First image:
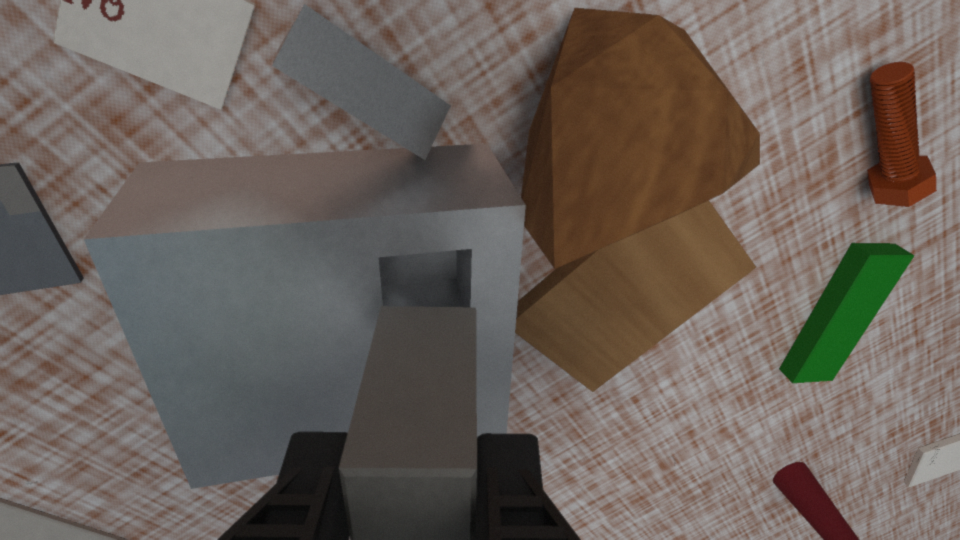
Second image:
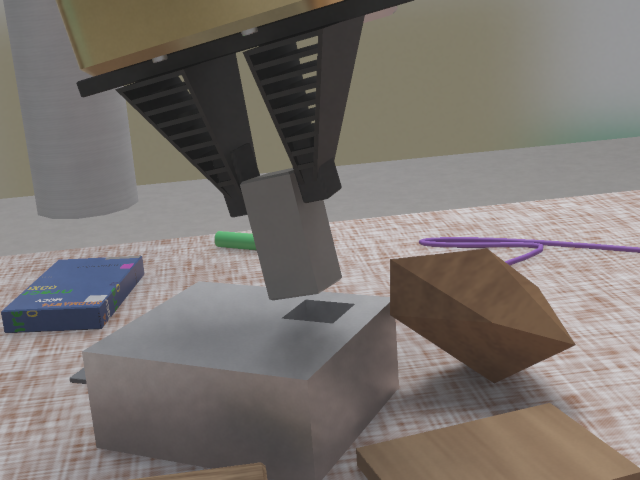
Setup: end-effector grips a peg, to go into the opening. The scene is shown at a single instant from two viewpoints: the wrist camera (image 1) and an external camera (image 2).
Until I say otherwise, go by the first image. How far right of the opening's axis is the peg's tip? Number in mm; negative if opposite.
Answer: -1.9
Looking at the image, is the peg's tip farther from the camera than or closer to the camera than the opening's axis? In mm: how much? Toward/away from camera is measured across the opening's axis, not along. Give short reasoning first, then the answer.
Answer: The first image: leading end at [430, 342], opening at [427, 291]
The second image: leading end at [306, 290], opening at [318, 311]
Let g be the gap along the axis, d the offset away from the first image's camera, and s the offset to the right in the first image
s ≈ -1.9 mm
In the first image it looks 10.8 mm out along the axis: 0.6 g + 0.8 d + 0.01 s = 10.8
In the second image it looks 7.5 mm out along the axis: 0.94 g - 0.33 d - 0.1 s = 7.5
Solving: g = 9.9 mm, d = 6.1 mm
=> 6.1 mm farther
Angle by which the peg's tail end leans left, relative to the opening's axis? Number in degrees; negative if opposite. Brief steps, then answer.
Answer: Leading end at [430, 342]
30 mm back along its center line: [417, 453]
If it were straight, that would be at [455, 457]
The difference has a component of 35.9 px left
At about 6.01 px/mm, that's 35.9 / 6.01 = 6.0 mm
Its tail end leans asin(6.0 / 30) = 12° that way, so its leading end points right
=> 12
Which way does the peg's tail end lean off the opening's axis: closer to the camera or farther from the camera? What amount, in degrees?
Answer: 5 degrees closer
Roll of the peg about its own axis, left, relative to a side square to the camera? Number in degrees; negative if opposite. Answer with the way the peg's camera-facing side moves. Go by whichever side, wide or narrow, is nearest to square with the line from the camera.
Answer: 6
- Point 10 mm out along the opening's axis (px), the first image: [433, 318]
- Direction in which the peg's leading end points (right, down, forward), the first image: [-0.01, -0.51, 0.86]
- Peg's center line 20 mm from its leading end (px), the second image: [292, 234]
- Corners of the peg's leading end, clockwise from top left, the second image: [272, 300], [296, 286], [339, 280], [318, 294]
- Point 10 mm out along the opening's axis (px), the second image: [316, 284]
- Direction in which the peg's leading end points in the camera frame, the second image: [0.24, 0.96, 0.13]
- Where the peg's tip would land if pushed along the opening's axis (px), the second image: [308, 317]
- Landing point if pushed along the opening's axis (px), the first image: [423, 313]
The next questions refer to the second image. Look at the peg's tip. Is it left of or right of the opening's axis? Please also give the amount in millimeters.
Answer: 3.7 mm left
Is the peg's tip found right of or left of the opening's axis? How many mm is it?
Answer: 3.7 mm left
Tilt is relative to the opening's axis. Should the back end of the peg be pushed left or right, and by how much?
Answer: Right, 9°
